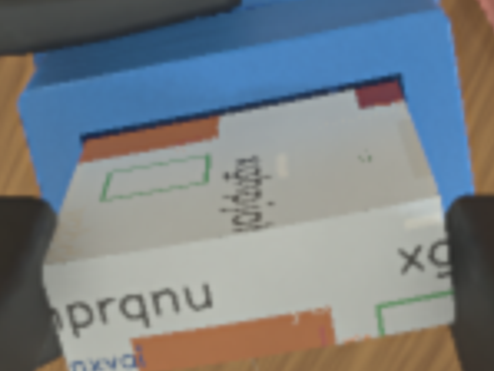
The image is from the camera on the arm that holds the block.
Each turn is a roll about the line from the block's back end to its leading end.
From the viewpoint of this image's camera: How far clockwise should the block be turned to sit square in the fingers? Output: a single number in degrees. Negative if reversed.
10.9

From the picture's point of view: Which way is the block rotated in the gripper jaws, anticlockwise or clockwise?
Anticlockwise
